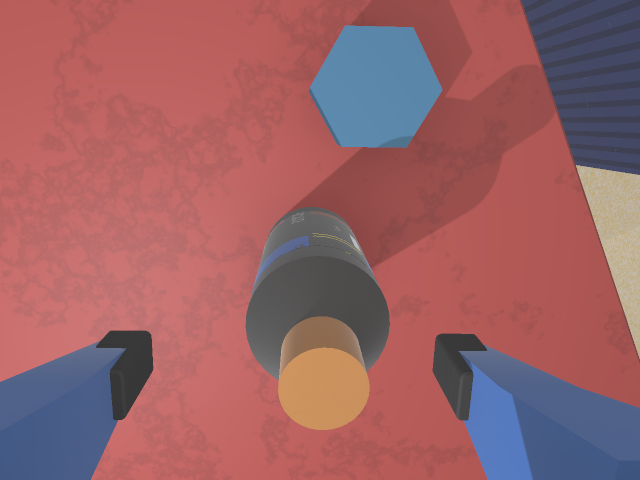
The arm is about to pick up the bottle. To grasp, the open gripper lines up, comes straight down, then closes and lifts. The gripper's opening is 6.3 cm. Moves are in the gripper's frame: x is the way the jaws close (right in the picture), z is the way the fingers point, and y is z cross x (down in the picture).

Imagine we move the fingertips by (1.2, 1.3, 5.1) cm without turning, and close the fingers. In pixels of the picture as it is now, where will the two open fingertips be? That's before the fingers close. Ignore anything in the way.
(237, 319) and (426, 321)

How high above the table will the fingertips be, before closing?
14.4 cm

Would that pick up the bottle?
No
